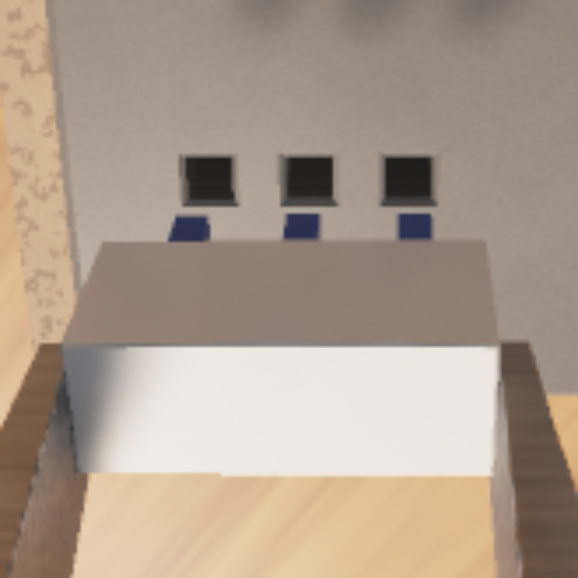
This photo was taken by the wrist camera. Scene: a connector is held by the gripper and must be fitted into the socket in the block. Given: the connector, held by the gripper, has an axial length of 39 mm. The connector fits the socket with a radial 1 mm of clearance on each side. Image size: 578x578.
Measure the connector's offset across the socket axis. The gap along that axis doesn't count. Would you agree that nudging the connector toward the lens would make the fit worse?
Yes

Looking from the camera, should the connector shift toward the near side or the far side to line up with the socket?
Far side

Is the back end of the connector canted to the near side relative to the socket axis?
yes

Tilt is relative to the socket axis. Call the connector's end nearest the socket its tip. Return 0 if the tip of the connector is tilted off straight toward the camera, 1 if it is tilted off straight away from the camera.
1

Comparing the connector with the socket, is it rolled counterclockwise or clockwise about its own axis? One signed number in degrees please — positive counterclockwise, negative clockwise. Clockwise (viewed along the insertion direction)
0.0

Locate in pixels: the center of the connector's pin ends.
[303, 229]

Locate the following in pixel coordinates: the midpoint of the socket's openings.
[308, 179]

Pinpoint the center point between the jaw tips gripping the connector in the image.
[286, 393]

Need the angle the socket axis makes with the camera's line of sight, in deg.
24.1°

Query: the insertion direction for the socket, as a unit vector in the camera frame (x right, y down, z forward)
[0.00, -0.57, 0.82]

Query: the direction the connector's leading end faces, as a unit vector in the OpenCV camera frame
[0.01, -0.53, 0.85]

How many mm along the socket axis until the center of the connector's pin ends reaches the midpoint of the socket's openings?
18.9 mm

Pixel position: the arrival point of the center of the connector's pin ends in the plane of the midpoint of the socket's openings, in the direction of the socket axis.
[310, 160]
